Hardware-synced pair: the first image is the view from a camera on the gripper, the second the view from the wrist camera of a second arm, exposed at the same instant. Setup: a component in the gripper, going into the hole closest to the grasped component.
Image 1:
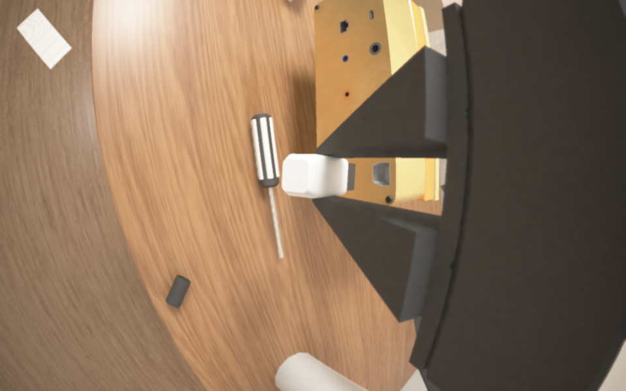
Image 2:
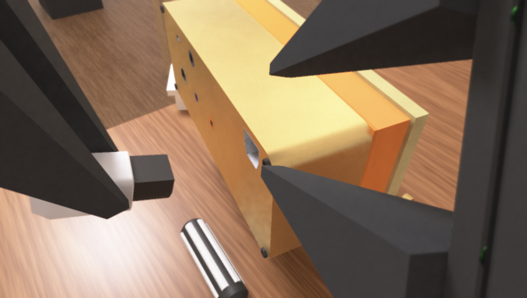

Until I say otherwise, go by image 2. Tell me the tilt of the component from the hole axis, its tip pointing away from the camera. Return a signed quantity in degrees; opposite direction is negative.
10
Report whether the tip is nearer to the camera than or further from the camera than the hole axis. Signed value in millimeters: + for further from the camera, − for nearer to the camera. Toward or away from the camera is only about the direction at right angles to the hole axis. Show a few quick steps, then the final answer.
Image 2: tip at (168, 177), hole at (251, 150)
Image 1: tip at (344, 176), hole at (381, 173)
Let g be the gap along the axis, d the offset away from image 2's camera, and s the offset downward in image 2
s ≈ 0.8 mm
In image 2 it looks 40.1 mm out along the axis: 0.96 g + 0.29 d = 40.1
In image 1 it looks 0.5 mm across the axis (down is positive): -0.74 d + 0.68 s = 0.5
Solving: g = 41.8 mm, d = 0.1 mm
Answer: 0.1
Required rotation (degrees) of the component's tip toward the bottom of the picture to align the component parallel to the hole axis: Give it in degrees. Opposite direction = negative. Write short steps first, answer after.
Tip at (168, 177)
20 mm back along its center line: (122, 181)
If it were straight, that would be at (124, 191)
The difference has a component of 10.0 px toward the top of the picture
At about 2.27 px/mm, that's 10.0 / 2.27 = 4.4 mm
Its back end leans asin(4.4 / 20) = 13° that way, so its tip points toward the bottom of the picture
Answer: -13
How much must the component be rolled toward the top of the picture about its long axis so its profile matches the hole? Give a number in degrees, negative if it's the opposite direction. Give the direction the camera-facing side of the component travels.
3
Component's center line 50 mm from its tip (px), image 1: (299, 175)
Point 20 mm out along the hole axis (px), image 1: (365, 174)
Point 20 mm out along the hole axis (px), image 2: (213, 162)
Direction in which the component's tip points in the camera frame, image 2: [0.88, -0.04, 0.46]
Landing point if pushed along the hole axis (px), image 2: (251, 152)
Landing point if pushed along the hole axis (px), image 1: (380, 174)
